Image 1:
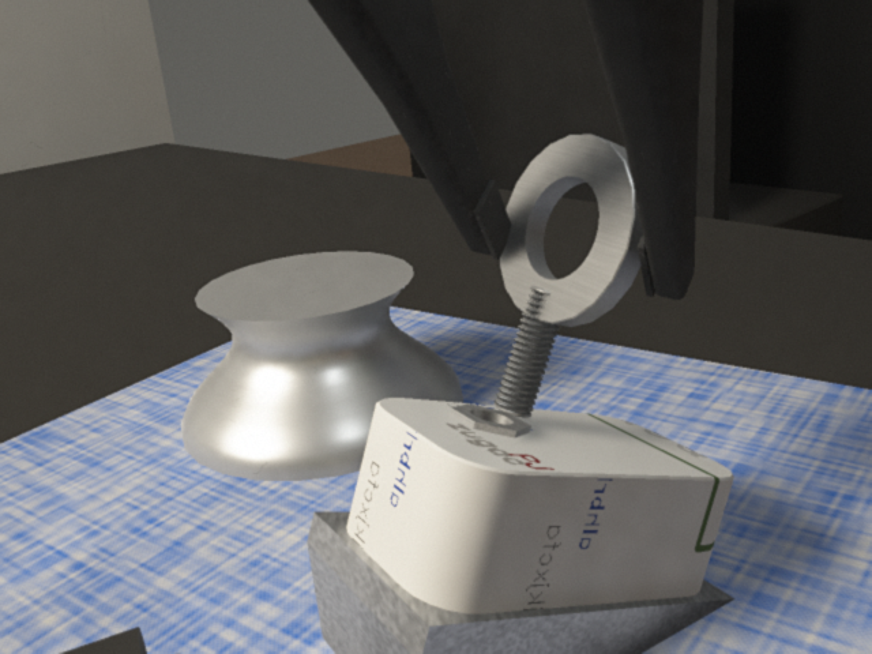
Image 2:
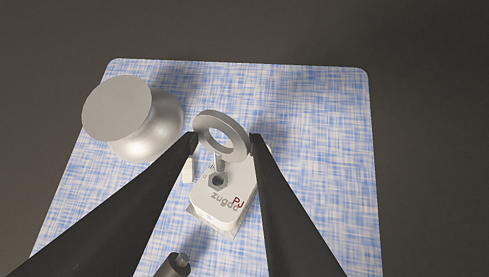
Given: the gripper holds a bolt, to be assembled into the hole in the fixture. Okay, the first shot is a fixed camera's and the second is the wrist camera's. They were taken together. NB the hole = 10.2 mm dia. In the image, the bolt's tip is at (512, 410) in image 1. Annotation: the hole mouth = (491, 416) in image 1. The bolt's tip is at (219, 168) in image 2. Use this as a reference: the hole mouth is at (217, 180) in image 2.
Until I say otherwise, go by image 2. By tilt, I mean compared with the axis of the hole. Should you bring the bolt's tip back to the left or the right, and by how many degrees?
The right, 3°

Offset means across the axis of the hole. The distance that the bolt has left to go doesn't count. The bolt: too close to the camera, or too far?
Too far

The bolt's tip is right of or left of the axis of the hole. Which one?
right

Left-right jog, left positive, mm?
2.0 mm
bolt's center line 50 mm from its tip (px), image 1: (575, 213)
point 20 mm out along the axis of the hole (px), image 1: (512, 334)
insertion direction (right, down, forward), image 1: [-0.24, 0.96, 0.15]
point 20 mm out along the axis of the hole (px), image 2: (217, 170)
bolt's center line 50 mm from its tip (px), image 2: (221, 134)
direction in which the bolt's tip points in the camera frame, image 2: [-0.14, 0.59, 0.79]
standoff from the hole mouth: 0.4 mm
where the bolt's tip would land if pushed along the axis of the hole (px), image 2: (219, 168)
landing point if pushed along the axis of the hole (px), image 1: (511, 412)
